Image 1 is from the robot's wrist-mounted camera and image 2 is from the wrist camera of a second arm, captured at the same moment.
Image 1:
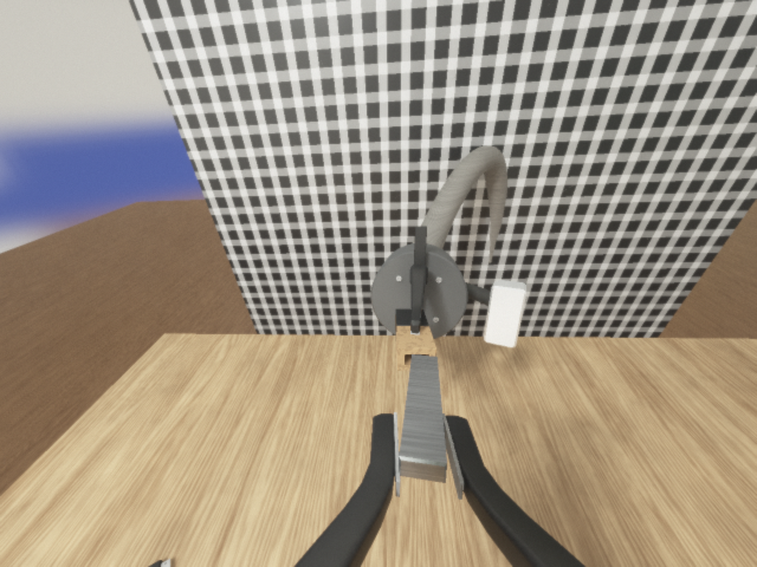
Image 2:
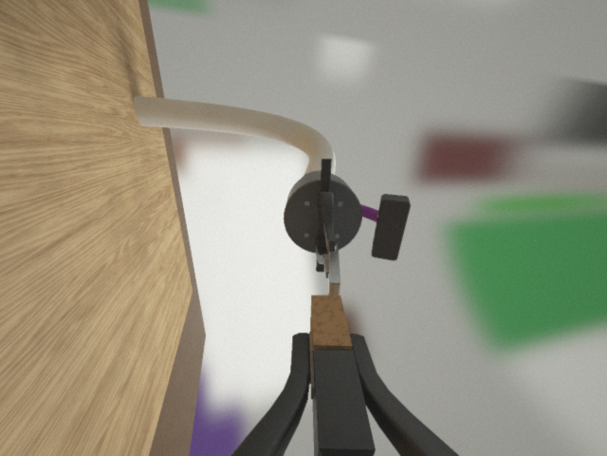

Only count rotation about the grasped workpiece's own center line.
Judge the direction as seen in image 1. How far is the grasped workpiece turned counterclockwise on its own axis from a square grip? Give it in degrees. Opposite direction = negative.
-1
